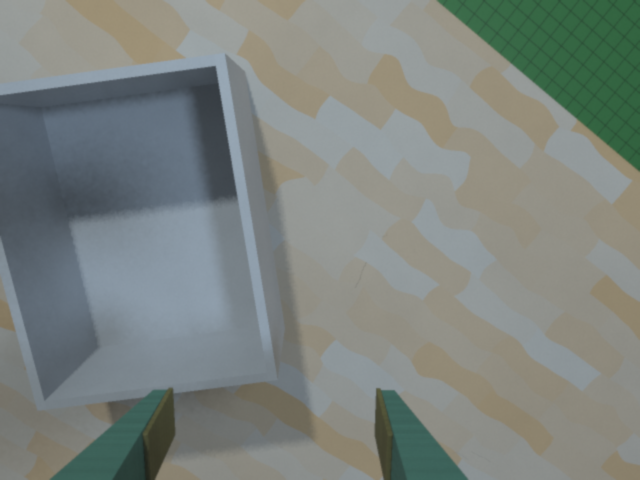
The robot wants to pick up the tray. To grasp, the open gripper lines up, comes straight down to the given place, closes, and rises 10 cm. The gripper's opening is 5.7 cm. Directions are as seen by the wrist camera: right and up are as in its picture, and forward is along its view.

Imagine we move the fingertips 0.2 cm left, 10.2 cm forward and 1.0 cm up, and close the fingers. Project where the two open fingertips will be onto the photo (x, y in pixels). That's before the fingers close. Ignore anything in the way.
(231, 319) and (348, 320)

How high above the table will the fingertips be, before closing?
2.3 cm

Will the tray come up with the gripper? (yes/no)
yes

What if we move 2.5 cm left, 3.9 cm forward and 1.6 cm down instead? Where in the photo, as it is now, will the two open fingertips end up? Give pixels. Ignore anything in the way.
(137, 417) and (295, 418)

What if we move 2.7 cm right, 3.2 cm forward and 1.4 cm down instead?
(279, 420) and (443, 420)
